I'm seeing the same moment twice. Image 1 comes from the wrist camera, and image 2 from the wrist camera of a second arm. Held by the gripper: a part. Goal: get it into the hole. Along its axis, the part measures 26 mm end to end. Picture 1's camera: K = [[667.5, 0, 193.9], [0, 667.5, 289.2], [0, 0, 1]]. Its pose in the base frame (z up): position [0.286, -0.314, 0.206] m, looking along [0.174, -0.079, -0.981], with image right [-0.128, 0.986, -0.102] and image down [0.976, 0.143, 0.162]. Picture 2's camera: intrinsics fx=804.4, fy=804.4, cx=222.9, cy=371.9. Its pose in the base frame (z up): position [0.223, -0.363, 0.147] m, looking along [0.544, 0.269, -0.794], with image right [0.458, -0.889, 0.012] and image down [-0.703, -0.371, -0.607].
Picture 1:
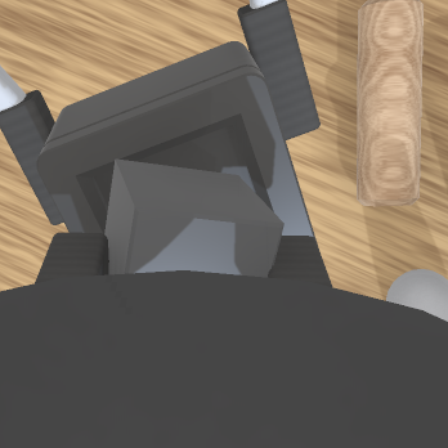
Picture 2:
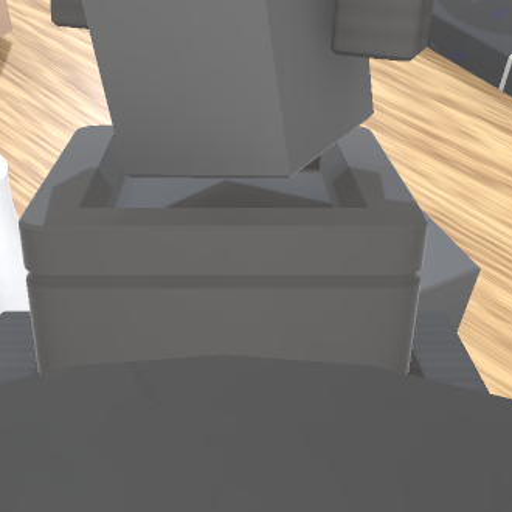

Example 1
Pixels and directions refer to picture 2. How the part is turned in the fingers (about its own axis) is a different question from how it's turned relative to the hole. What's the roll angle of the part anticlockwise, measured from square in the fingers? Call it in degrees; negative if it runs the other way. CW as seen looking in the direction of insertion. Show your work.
Across its leading end, its midline runs from [181, 148] to [331, 146]
Square in the fingers, that would run from [174, 153] to [337, 141]
So it's rolled about 10° clockwise
Final answer: -10
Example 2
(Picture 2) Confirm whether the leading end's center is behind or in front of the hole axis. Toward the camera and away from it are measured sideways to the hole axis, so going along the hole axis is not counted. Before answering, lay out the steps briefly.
Picture 2: leading end at [252, 147], hole at [223, 166]
Picture 1: leading end at [166, 225], hole at [187, 221]
Let g be the gap along the axis, d the offset away from picture 2's camera, and s the offset to the right in picture 2
s ≈ 3.5 mm
In picture 2 it looks 2.2 mm out along the axis: 0.96 g + 0.28 d = 2.2
In picture 1 it looks 0.5 mm out along the axis: 0.41 g + 0.88 d + 0.24 s = 0.5
Solving: g = 2.8 mm, d = -1.7 mm
Final answer: In front
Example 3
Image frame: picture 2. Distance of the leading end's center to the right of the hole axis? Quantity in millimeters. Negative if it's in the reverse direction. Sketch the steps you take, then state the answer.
Leading end at [252, 147], hole at [223, 166]
Gap along the axis ≈ 2.8 mm
Pushed straight in, it lands at [251, 170]
Its miss has a component of 28.4 px to the right
Scale that way ≈ 8.11 px/mm
Offset = 28.4 / 8.11 = 3.5 mm
Final answer: 3.5
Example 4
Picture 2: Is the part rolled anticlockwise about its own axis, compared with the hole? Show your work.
Across its leading end, its midline runs from [181, 148] to [331, 146]
Matched to the hole, that would run from [166, 163] to [339, 131]
So it's rolled about 32° clockwise
Final answer: No
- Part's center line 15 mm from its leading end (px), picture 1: [183, 257]
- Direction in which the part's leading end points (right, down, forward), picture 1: [-0.21, -0.43, 0.88]
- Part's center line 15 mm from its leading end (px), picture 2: [230, 14]
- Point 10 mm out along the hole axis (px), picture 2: [223, 82]
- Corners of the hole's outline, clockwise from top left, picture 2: [125, 138], [321, 138], [347, 201], [99, 201]
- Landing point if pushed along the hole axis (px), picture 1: [166, 219]
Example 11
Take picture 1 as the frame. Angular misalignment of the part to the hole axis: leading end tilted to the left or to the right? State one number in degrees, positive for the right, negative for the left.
-10
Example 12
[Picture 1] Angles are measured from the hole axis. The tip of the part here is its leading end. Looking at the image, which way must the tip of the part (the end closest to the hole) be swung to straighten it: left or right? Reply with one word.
right
